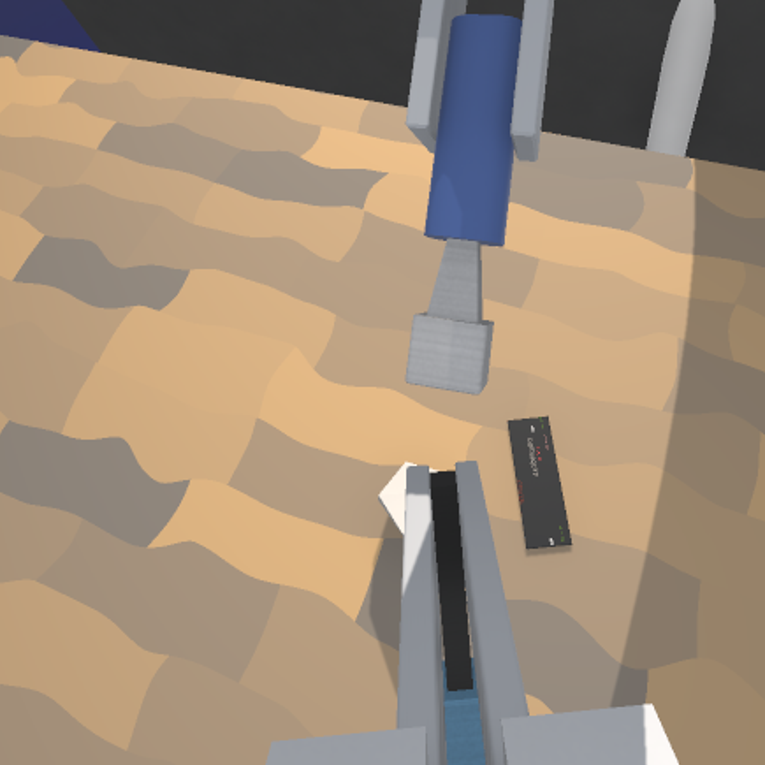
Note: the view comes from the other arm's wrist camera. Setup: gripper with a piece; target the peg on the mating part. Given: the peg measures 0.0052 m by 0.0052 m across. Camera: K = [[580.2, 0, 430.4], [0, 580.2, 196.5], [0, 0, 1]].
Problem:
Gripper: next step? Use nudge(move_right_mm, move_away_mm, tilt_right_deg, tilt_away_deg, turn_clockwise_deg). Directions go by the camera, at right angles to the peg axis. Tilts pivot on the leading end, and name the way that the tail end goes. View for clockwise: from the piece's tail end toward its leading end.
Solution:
nudge(-2.4, 0.7, -12, -12, -13)
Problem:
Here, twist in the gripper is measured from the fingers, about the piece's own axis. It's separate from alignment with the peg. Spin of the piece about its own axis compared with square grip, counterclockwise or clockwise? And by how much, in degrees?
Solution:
0 deg
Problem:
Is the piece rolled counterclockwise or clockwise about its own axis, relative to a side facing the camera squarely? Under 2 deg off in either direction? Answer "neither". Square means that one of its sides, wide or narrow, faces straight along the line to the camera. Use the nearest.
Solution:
Clockwise
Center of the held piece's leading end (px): x=447, y=383
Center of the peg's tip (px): x=443, y=478
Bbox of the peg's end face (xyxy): [429, 470, 457, 487]
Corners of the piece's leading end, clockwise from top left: x=403, y=383, x=420, y=372, x=487, y=383, x=479, y=396
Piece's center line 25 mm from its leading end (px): x=463, y=253
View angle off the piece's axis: 80 deg
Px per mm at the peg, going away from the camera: 2.9
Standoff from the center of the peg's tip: 19 mm
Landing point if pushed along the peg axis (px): x=455, y=479
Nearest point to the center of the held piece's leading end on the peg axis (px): x=435, y=382
